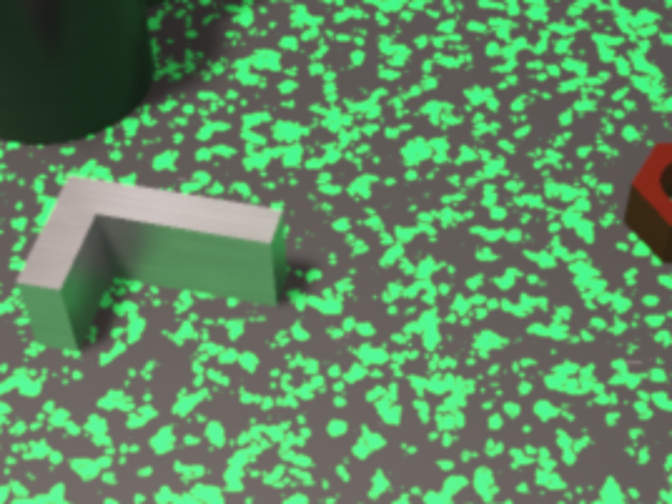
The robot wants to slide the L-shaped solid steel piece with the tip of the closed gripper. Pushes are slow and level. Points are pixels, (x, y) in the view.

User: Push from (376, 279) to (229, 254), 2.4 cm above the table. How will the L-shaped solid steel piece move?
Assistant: It slides along with almost no turn.
